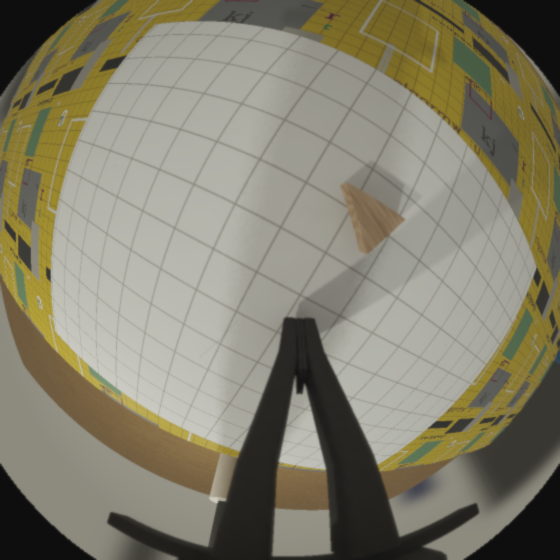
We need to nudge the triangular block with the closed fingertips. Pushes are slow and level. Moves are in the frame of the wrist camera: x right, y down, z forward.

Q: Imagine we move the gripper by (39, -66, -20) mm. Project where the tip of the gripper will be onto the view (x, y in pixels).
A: (368, 220)

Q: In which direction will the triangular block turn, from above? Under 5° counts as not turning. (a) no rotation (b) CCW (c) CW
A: b
